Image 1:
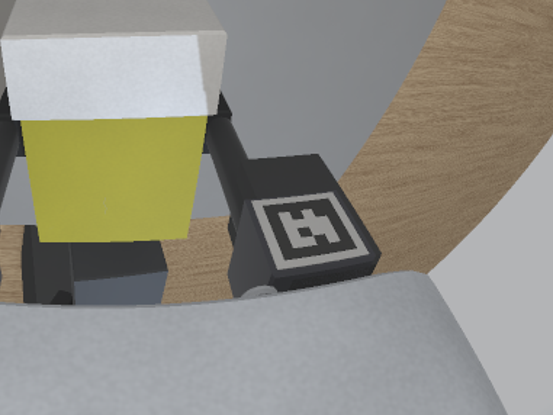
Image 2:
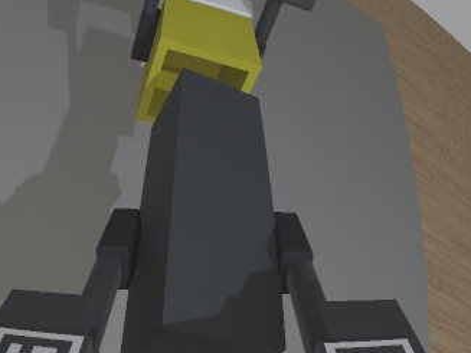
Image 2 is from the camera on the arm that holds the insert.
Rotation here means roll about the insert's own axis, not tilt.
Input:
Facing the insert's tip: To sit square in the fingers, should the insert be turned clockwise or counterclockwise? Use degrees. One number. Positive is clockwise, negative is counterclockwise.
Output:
24.7
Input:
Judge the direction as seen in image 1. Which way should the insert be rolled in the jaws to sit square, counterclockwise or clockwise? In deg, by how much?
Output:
24.7 degrees clockwise
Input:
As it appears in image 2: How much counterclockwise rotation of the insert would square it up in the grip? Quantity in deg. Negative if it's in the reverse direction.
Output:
24.7
